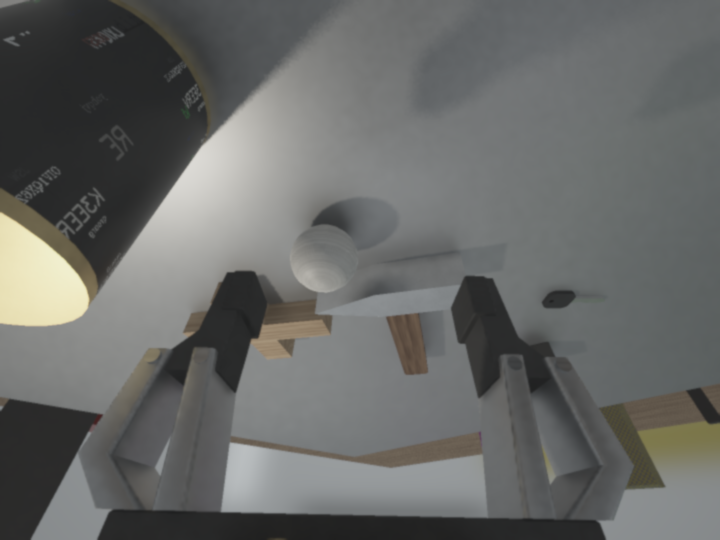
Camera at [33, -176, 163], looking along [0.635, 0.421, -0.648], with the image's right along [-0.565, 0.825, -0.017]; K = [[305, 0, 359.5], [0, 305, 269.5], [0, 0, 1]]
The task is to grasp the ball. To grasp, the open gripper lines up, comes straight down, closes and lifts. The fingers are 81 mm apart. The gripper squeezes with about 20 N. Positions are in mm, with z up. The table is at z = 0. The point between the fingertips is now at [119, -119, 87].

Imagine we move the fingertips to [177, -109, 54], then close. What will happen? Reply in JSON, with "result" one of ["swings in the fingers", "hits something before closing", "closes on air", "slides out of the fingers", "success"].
{"result": "closes on air"}

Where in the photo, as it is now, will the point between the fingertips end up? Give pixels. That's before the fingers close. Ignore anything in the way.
[320, 299]

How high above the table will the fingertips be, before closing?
54 mm

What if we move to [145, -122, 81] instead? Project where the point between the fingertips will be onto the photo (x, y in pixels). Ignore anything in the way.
[323, 304]

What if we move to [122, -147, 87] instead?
[293, 269]
